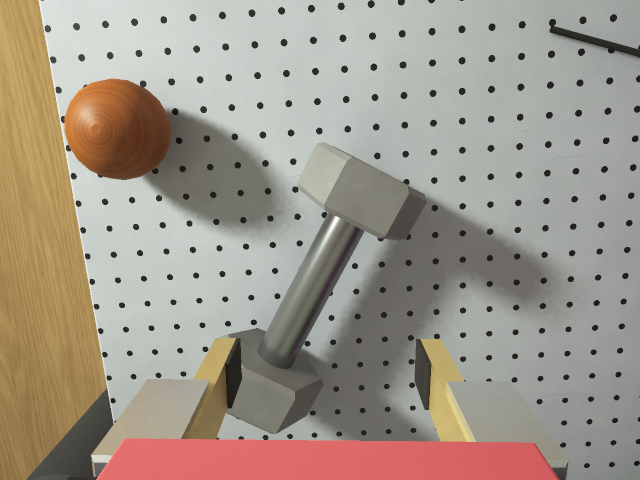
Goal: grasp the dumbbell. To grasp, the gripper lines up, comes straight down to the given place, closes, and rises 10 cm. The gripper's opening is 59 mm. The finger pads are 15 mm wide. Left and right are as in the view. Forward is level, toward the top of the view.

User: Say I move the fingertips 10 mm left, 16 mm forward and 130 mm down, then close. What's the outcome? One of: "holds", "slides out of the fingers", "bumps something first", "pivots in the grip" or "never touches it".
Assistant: bumps something first

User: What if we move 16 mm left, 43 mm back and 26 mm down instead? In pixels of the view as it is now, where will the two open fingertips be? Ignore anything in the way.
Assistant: [218, 425] and [360, 427]

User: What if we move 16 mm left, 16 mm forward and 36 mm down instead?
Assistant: [217, 281] and [362, 282]

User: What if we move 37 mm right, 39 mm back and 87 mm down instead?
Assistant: [341, 351] and [452, 351]

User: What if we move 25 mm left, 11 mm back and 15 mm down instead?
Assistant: [185, 367] and [341, 368]
